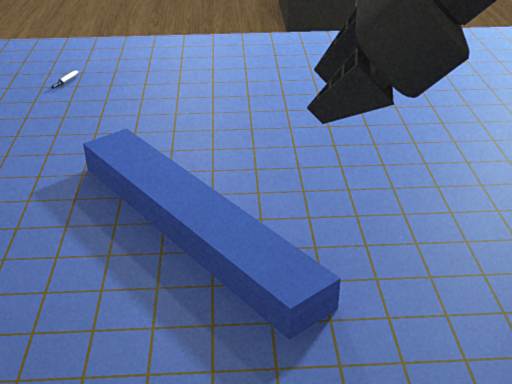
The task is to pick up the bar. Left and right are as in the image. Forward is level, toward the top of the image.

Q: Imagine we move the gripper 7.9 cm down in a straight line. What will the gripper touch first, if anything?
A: Nothing
